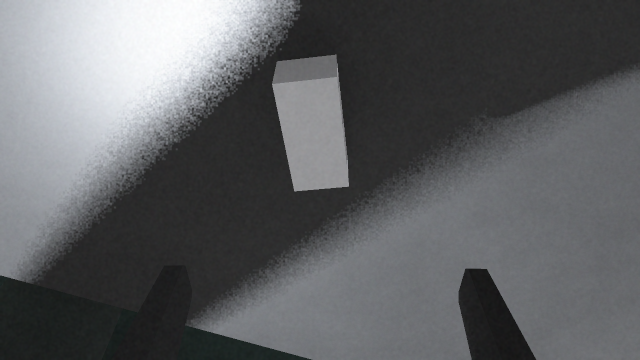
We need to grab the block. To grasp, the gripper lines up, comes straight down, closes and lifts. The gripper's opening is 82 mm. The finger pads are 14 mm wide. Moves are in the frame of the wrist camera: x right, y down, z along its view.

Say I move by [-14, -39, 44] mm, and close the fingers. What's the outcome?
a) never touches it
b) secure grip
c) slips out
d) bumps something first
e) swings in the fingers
b
